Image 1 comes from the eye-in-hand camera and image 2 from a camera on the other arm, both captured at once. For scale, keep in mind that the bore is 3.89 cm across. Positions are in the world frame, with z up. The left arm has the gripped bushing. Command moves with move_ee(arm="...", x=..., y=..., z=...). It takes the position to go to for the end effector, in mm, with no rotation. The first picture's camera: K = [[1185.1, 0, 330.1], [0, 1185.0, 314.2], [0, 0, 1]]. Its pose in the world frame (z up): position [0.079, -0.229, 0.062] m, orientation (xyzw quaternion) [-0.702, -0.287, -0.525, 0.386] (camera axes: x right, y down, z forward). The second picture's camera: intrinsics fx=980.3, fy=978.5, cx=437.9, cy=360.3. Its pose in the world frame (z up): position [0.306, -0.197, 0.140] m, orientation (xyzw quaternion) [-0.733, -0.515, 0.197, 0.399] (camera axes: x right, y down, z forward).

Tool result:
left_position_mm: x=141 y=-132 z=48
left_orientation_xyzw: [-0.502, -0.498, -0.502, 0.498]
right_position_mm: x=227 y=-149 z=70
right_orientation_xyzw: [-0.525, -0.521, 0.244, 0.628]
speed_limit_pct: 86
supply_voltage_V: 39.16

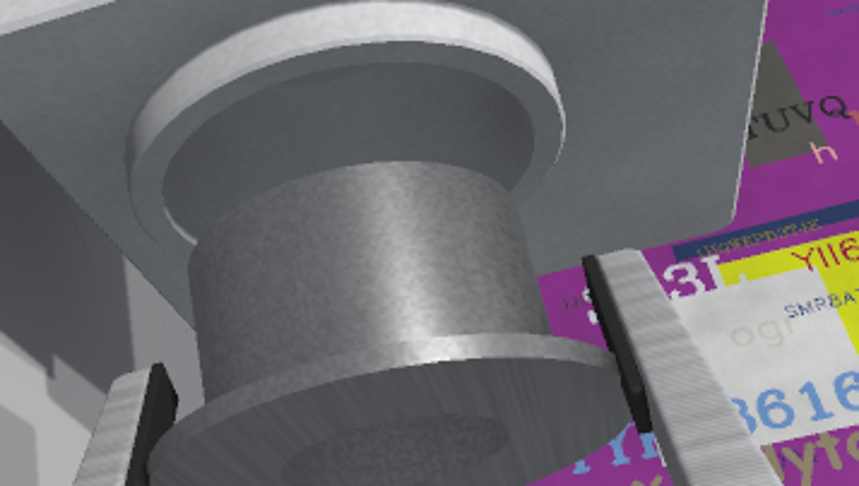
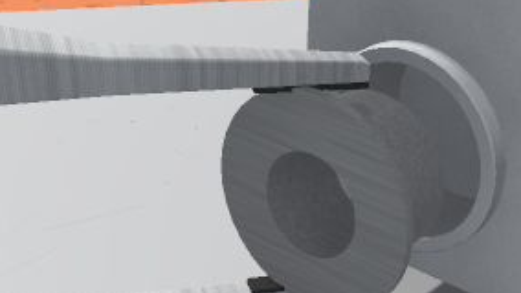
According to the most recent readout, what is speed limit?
86%

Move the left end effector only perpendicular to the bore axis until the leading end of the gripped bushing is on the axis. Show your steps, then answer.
Now at x=141 y=-132 z=48
Move by x=0 y=0 z=1
x: 141 + 0 = 141
y: -132 + 0 = -132
z: 48 + 1 = 49
=> move_ee(arm="left", x=141, y=-132, z=49)
